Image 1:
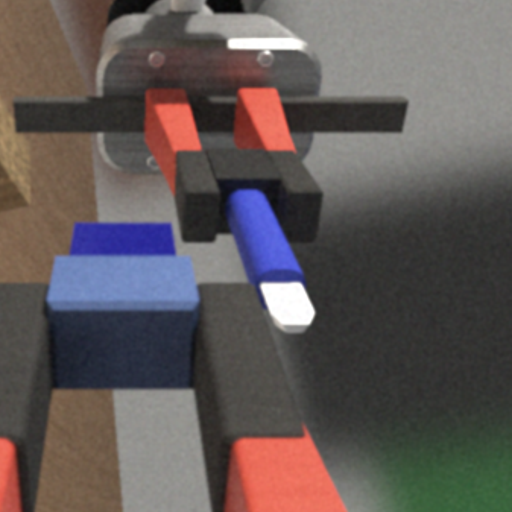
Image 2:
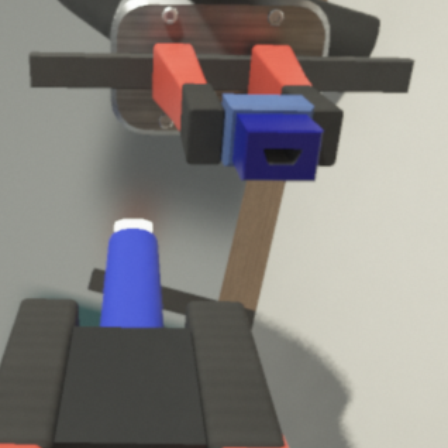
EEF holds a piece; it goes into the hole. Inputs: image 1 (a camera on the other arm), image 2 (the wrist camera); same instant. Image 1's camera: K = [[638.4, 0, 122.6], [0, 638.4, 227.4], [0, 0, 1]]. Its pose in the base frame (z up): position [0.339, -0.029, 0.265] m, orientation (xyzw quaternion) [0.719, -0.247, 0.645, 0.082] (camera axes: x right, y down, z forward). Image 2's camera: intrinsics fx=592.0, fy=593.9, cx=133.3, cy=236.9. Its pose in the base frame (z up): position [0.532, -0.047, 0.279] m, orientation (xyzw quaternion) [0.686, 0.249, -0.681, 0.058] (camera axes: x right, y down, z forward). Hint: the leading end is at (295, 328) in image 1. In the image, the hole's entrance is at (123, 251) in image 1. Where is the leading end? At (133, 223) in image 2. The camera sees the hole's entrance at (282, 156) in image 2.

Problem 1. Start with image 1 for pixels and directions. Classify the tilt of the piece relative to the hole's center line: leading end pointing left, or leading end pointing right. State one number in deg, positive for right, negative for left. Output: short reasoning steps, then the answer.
Leading end at (295, 328)
50 mm back along its center line: (243, 200)
If it were straight, that would be at (243, 200)
The difference has a component of 0.0 px right
At about 4.39 px/mm, that's 0.0 / 4.39 = 0.0 mm
Its tail end leans asin(0.0 / 50) = 0° that way
=> 0
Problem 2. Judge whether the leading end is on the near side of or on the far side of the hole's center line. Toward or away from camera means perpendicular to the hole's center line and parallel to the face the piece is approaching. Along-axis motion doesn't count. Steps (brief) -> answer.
Image 1: leading end at (295, 328), hole at (123, 251)
Image 2: leading end at (133, 223), hole at (282, 156)
Let g be the gap along the axis, d the offset away from image 1's camera, and s the offset to the right in image 1
s ≈ 23.3 mm
In image 1 it looks -12.4 mm out along the axis: 0.48 g - 0.85 d + 0.22 s = -12.4
In image 2 it looks -5.9 mm out along the axis: 0.38 g + 0.55 d - 0.74 s = -5.9
Solving: g = 0.0 mm, d = 20.6 mm
=> Far side
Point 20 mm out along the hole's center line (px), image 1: (123, 197)
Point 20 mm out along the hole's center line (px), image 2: (309, 196)
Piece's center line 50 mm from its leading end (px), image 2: (131, 392)
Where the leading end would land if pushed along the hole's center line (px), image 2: (133, 223)
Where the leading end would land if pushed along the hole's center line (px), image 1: (295, 328)
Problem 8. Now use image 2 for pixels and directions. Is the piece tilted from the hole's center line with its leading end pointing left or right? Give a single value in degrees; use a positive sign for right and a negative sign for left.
0
